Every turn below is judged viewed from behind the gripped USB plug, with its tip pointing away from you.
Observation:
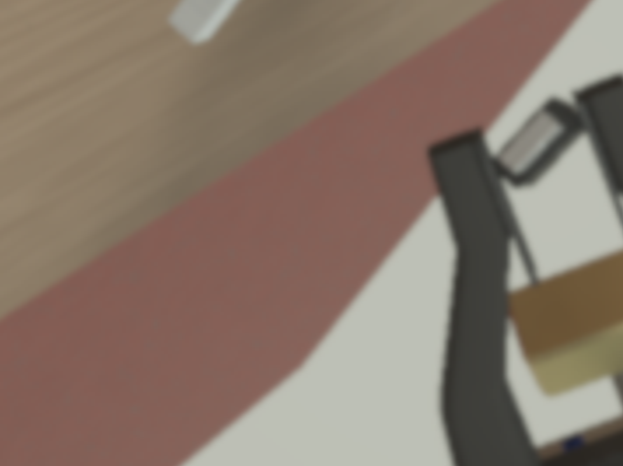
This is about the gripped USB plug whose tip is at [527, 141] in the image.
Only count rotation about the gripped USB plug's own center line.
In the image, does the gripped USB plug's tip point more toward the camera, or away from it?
toward

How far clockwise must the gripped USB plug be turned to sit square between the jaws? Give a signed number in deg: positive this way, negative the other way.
-26

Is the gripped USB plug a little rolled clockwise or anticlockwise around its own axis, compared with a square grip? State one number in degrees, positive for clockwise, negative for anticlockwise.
26
